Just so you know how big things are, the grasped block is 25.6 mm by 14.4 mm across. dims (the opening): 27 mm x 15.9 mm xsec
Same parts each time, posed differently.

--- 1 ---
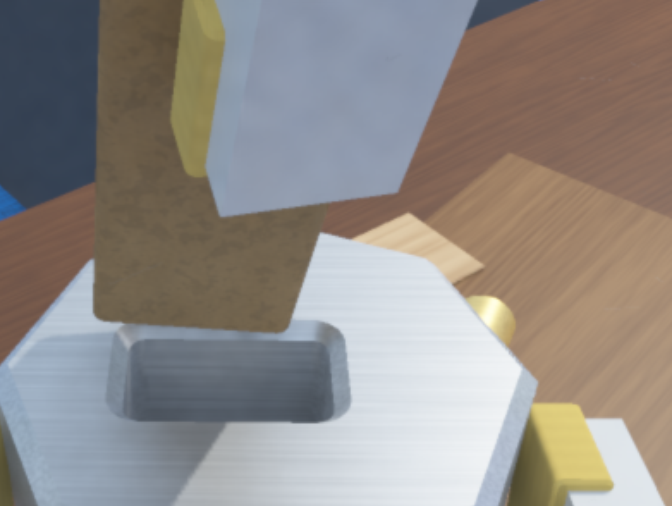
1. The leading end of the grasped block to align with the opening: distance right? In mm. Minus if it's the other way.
+5
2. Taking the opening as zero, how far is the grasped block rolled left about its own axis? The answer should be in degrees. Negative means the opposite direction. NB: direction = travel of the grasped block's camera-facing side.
-1.2
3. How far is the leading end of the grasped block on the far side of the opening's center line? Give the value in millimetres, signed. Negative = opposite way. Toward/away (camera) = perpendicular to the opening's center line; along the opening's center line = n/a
+10
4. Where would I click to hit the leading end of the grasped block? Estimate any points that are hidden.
(192, 282)

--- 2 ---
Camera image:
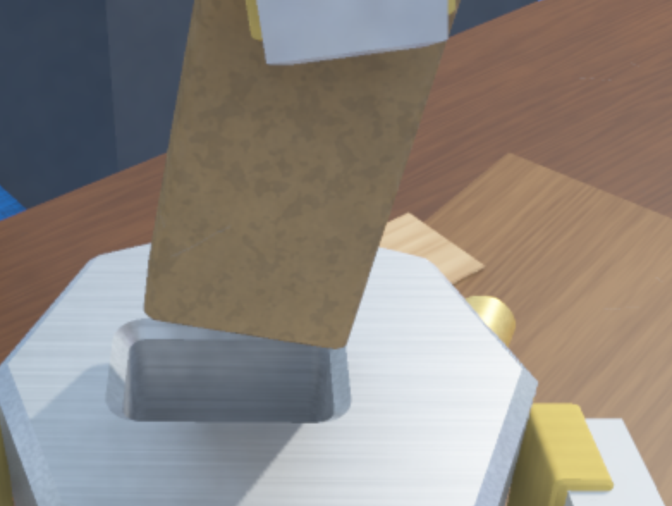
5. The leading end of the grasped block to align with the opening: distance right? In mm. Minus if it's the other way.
-2
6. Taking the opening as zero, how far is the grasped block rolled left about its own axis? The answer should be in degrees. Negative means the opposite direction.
0.0
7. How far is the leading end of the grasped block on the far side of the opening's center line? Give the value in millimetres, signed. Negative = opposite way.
+3
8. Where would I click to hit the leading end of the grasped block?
(244, 304)

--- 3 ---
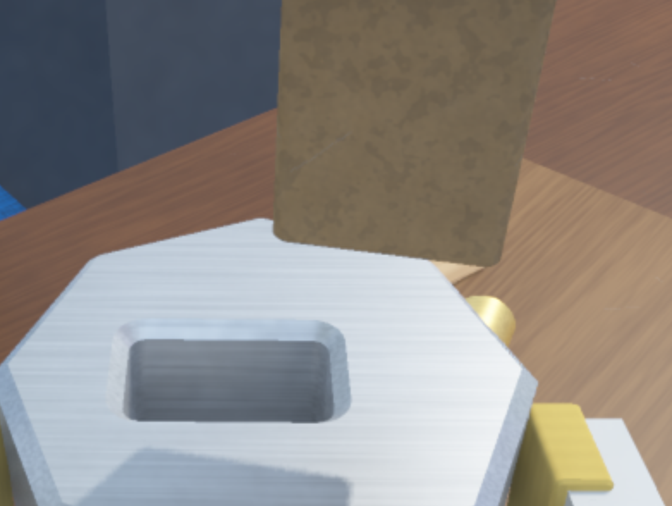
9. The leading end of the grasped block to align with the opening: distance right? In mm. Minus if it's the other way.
-18
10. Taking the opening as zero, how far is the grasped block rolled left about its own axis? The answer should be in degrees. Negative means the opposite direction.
+11.3
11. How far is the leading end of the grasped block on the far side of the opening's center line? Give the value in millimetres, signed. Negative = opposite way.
+2
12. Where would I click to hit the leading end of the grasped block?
(389, 221)

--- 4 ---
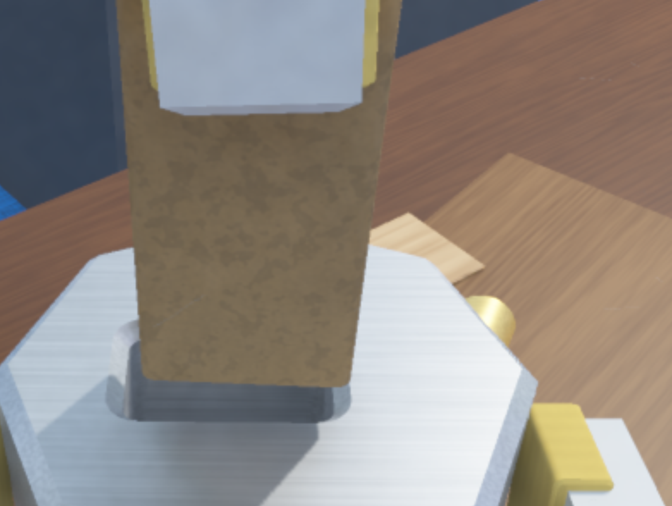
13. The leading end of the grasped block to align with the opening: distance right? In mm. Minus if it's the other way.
-2
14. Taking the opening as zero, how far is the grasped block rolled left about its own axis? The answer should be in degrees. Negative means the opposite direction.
+2.1
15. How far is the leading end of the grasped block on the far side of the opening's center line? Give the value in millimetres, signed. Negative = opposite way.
-1
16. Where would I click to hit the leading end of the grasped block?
(247, 344)

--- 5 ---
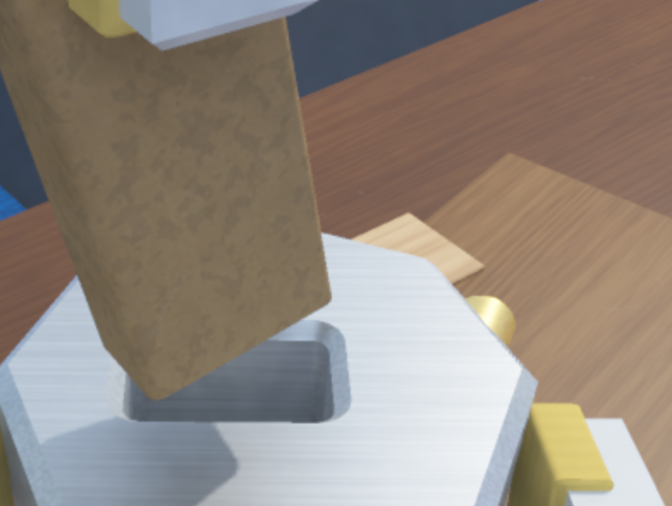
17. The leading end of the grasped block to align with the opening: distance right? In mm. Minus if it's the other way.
+1
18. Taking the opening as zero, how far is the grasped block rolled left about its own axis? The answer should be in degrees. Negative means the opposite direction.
-31.8
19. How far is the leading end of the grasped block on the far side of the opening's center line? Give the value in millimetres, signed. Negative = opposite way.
-4
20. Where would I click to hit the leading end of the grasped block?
(217, 323)

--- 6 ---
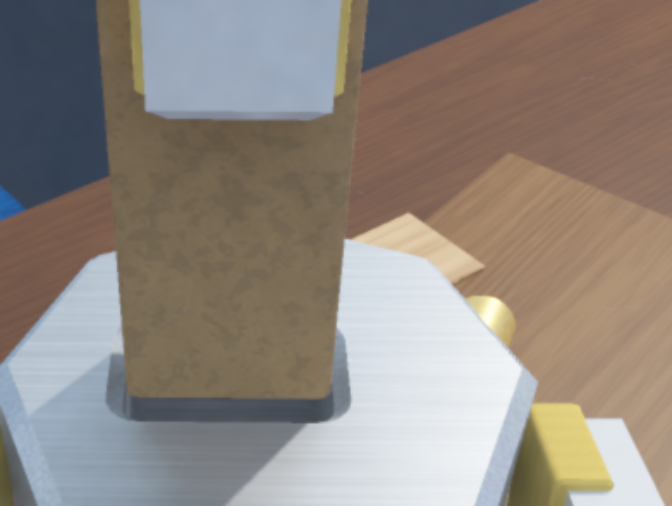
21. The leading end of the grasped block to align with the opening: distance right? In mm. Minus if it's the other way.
0
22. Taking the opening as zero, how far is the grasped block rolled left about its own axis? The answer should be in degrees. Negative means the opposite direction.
0.0
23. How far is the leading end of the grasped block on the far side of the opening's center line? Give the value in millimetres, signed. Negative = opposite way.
0
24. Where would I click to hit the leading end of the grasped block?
(228, 362)

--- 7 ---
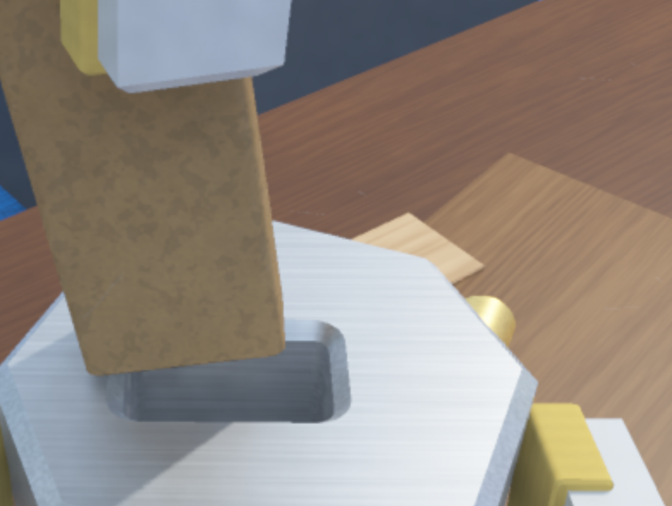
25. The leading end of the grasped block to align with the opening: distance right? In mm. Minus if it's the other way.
+5
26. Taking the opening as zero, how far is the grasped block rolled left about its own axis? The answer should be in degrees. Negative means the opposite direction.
-0.4
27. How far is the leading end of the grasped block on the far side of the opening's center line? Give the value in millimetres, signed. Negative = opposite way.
+4
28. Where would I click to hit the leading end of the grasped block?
(187, 334)

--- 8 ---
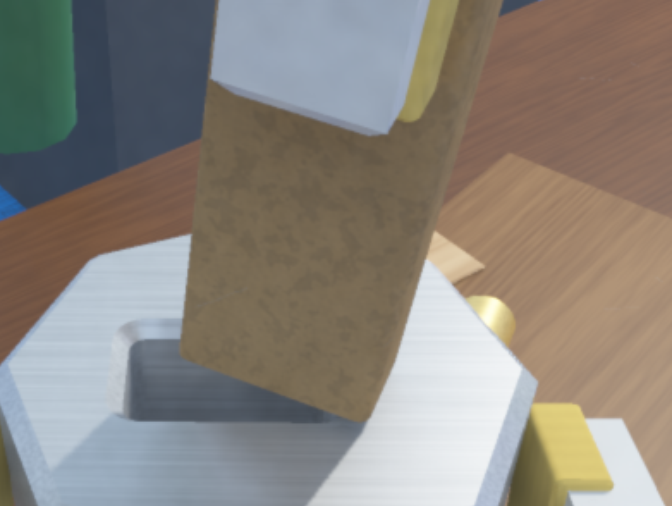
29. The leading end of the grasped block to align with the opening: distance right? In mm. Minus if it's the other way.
-8
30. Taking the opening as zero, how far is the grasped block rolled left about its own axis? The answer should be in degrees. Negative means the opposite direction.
+21.6
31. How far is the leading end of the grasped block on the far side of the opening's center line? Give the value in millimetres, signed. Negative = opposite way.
0
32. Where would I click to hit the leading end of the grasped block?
(288, 358)
